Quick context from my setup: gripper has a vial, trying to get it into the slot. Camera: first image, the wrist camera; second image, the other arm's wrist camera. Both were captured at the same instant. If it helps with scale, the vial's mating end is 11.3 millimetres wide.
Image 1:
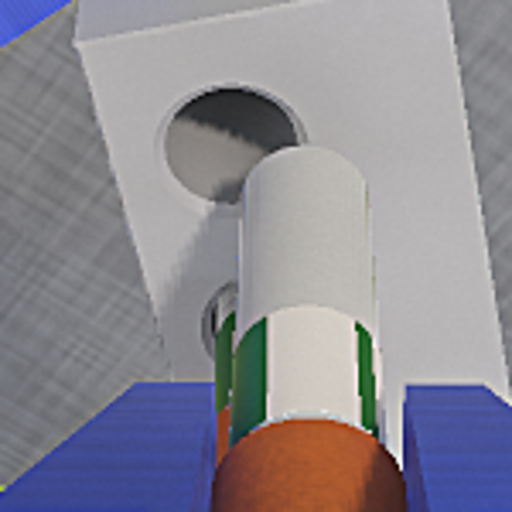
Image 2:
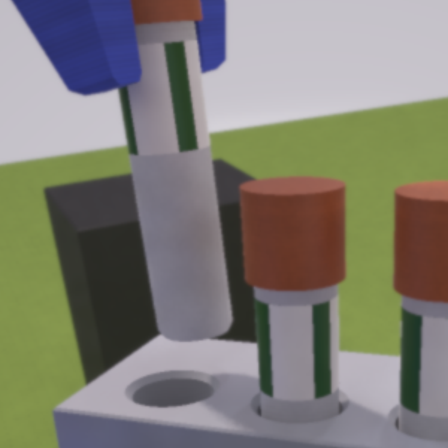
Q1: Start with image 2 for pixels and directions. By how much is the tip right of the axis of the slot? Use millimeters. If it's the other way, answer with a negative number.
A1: 4
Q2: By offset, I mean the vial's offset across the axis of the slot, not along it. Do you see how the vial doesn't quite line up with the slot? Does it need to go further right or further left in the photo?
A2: It needs to go further left.
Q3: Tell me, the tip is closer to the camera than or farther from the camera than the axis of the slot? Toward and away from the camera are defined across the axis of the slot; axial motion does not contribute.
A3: farther
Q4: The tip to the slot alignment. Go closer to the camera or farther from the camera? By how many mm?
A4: 5 mm closer
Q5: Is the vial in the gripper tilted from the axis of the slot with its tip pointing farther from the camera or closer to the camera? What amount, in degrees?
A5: 1° closer
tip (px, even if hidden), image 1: x=304, y=197
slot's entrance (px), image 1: x=231, y=153
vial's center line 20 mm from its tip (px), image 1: x=306, y=320
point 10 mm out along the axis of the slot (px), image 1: x=231, y=212
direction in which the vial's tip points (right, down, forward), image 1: [0.00, -0.53, 0.85]
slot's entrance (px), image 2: x=172, y=387
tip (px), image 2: x=196, y=330
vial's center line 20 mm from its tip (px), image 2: x=176, y=197
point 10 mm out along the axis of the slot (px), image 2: x=166, y=324
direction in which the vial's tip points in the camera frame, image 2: [0.08, 0.90, 0.42]
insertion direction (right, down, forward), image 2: [0.02, 0.90, 0.43]
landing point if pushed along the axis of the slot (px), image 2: x=200, y=373
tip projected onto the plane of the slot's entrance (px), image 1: x=302, y=155
